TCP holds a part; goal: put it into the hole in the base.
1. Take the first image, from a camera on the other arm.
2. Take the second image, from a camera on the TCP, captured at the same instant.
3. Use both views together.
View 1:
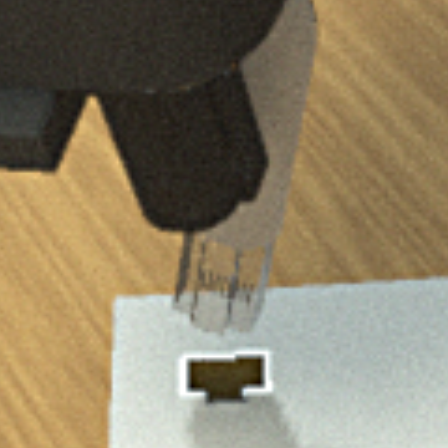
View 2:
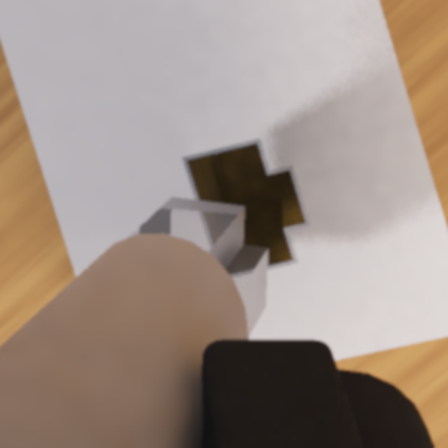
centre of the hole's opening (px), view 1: (225, 373)
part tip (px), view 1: (217, 311)
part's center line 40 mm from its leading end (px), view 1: (260, 61)
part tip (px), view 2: (205, 267)
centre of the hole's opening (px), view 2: (239, 209)
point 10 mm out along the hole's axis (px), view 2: (239, 258)
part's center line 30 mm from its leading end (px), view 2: (105, 396)
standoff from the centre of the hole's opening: 9 mm
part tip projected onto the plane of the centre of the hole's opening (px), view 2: (208, 220)
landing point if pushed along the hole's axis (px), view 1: (223, 358)
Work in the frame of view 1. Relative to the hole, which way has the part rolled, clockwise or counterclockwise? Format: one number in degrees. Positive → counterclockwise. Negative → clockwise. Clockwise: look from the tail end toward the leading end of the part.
-18.0
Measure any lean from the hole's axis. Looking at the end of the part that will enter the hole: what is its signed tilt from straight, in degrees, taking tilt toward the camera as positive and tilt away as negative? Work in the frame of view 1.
6.8°
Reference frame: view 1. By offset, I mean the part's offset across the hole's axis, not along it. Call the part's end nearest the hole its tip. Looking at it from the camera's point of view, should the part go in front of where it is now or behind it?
front
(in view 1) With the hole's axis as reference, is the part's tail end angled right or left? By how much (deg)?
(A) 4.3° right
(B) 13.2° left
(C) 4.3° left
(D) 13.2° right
D
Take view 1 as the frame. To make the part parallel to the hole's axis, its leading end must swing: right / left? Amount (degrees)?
right, 13.2°
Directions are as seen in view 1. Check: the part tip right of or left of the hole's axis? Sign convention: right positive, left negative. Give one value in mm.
0
